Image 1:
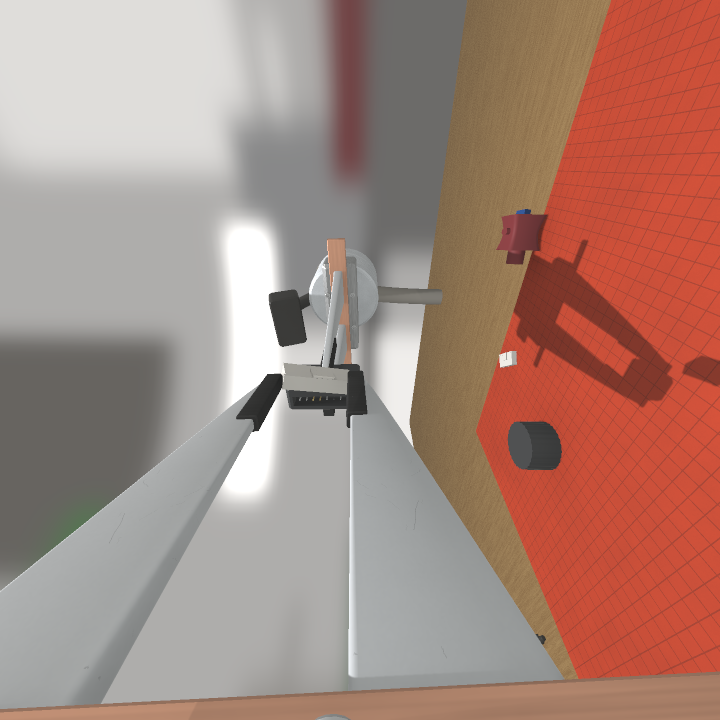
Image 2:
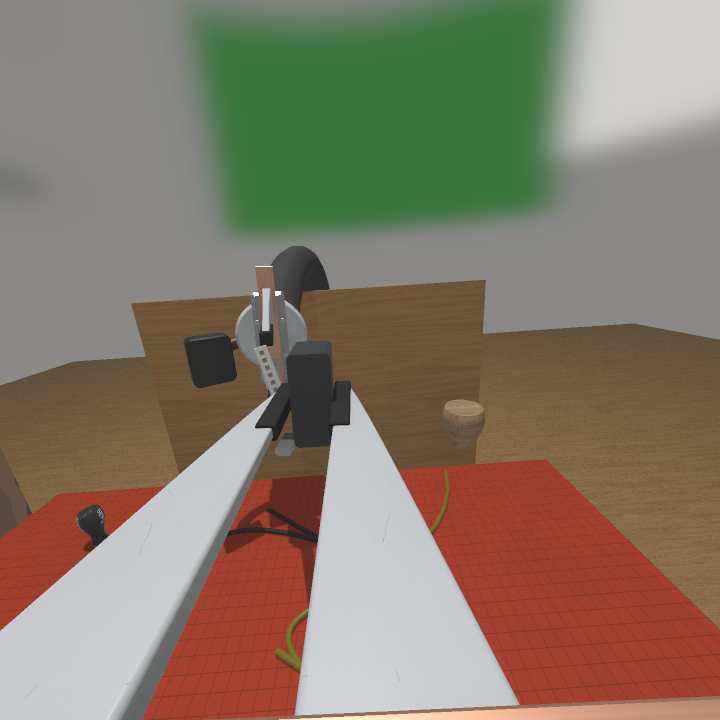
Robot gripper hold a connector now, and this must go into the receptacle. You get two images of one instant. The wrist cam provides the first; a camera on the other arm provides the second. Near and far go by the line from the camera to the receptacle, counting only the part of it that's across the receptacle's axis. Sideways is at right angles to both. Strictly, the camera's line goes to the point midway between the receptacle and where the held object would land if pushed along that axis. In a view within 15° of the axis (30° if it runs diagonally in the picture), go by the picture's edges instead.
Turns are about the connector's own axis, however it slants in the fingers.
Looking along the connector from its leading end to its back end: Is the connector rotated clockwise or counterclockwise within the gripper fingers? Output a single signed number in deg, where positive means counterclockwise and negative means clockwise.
15
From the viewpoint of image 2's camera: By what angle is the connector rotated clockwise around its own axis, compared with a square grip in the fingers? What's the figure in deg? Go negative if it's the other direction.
-15
